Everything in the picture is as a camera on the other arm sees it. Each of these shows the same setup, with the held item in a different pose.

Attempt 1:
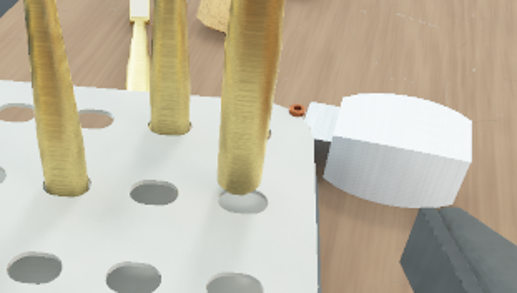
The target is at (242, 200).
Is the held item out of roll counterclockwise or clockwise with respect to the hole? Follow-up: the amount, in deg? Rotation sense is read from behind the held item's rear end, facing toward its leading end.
Clockwise, 1°

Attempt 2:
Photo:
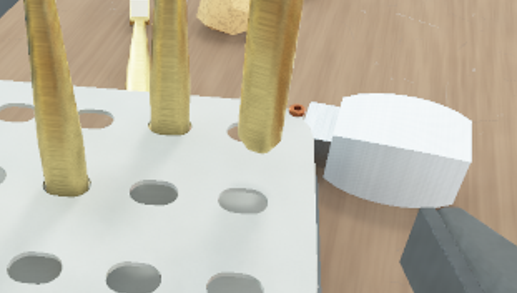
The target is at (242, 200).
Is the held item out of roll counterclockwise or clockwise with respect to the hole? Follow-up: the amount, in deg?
Clockwise, 21°

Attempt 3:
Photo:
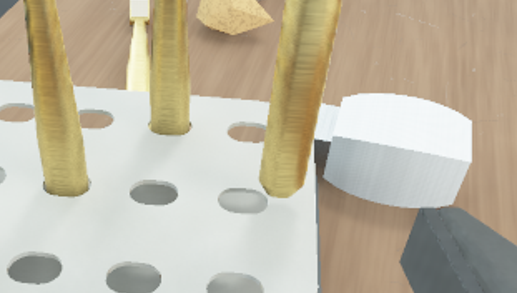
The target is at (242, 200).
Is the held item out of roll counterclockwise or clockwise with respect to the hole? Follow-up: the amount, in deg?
Counterclockwise, 6°

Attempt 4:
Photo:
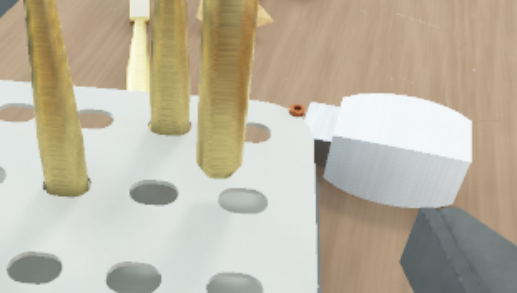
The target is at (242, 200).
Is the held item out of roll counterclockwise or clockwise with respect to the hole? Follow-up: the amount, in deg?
Counterclockwise, 5°

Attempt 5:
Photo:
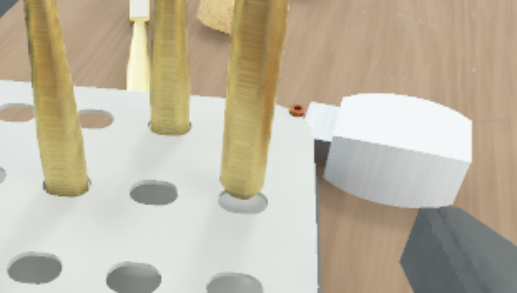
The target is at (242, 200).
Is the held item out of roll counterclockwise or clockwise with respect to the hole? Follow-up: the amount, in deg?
Clockwise, 14°

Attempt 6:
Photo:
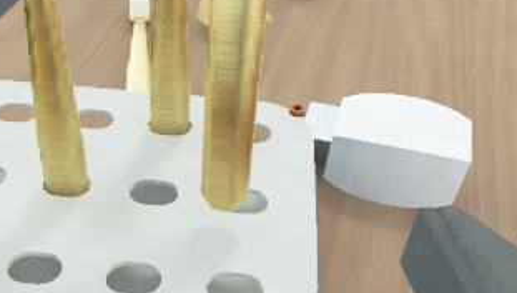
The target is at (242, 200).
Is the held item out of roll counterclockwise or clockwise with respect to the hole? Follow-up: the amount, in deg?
Clockwise, 15°

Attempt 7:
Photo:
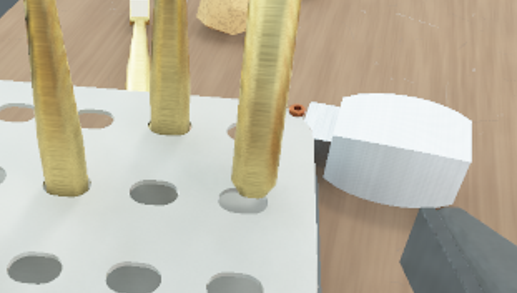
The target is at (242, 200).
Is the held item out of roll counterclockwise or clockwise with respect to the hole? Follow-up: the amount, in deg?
0°

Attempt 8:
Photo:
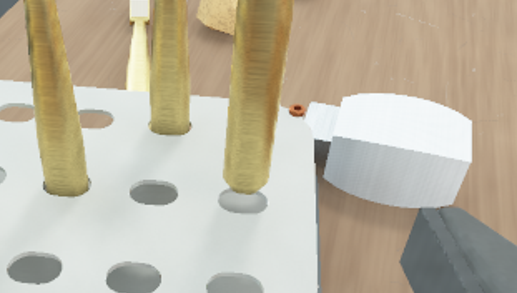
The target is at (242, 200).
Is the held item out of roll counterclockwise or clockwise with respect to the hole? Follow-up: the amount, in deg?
0°
